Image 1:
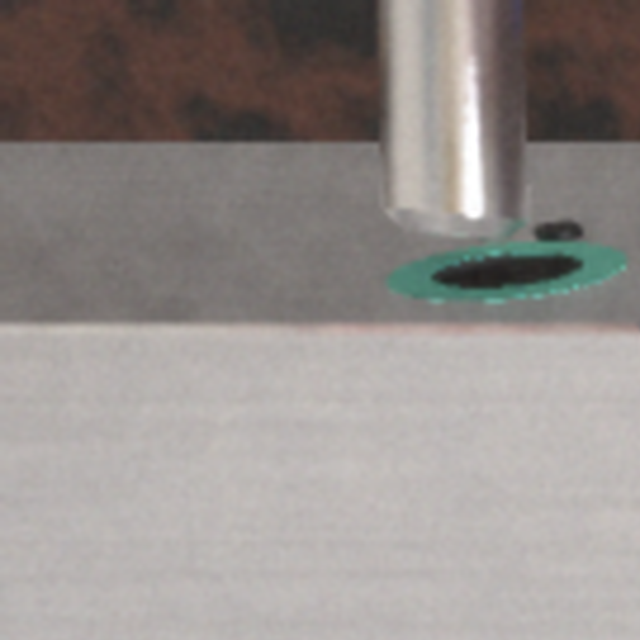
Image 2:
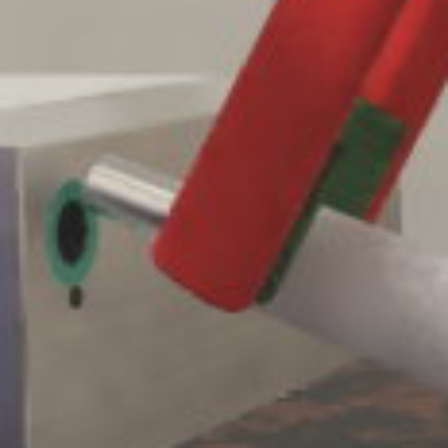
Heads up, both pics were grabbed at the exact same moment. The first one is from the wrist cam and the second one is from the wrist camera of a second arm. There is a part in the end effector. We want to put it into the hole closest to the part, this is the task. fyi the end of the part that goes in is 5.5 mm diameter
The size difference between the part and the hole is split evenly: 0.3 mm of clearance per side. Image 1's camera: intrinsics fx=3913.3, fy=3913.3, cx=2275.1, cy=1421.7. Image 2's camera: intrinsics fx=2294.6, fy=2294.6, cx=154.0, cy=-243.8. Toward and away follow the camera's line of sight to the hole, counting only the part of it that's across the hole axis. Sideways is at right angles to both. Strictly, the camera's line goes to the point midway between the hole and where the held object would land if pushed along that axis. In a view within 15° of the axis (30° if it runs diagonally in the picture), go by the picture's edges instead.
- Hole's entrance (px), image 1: (508, 271)
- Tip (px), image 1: (456, 235)
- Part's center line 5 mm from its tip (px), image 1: (452, 109)
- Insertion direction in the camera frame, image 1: [0.00, 0.86, 0.52]
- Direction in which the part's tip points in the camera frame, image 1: [-0.08, 0.97, 0.24]
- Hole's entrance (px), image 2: (72, 232)
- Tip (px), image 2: (94, 180)
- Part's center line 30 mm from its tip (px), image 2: (378, 294)
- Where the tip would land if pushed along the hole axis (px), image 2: (68, 179)
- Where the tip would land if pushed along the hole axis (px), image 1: (471, 301)
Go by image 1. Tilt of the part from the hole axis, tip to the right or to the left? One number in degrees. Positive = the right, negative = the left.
-11
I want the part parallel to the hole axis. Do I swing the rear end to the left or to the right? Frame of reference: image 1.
Left
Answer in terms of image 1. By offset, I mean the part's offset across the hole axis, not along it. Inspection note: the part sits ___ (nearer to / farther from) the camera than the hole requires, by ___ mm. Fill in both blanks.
Nearer to, 4.6 mm
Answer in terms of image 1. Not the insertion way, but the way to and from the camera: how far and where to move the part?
4.6 mm farther from the camera
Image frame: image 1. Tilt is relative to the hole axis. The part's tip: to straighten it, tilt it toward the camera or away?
Away, by 14°.
